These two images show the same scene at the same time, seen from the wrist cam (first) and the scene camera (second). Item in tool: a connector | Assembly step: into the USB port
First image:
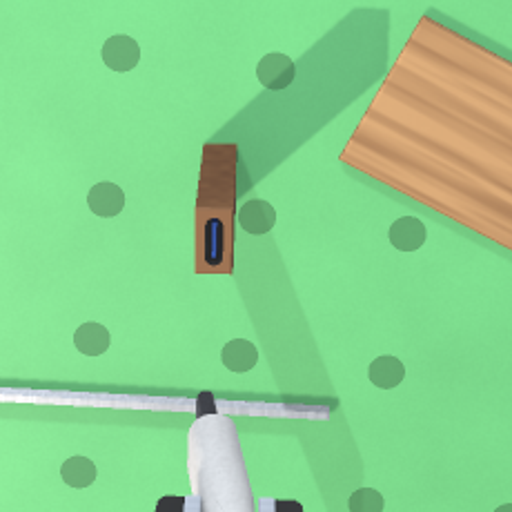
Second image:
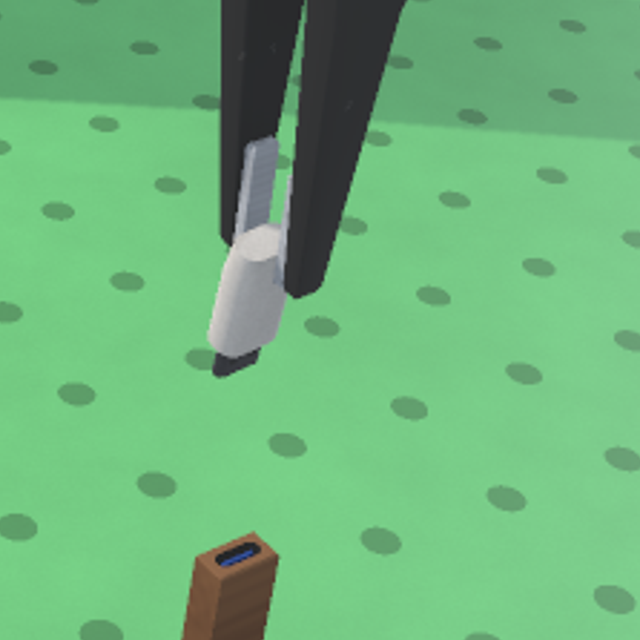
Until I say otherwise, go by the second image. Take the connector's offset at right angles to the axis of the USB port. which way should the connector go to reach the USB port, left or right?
right

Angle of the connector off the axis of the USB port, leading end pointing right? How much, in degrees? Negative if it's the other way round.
-3

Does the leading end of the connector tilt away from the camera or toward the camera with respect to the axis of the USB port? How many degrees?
away, 12°

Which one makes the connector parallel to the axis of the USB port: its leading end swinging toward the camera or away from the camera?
toward

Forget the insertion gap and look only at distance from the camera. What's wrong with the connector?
Too close to the camera.

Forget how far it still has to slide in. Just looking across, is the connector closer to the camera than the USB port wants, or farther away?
closer
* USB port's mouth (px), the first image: (214, 241)
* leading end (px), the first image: (204, 413)
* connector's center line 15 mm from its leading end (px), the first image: (219, 485)
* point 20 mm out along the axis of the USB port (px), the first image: (209, 292)
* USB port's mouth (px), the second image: (238, 554)
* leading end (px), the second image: (234, 366)
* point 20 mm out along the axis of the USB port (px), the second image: (255, 460)
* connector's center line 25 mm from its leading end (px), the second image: (262, 253)
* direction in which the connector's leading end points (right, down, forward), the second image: [-0.09, 0.72, 0.69]
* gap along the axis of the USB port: 42 mm
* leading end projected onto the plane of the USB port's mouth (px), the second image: (199, 571)
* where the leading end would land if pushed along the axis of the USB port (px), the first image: (213, 285)

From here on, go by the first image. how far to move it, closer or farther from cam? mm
closer, 8 mm
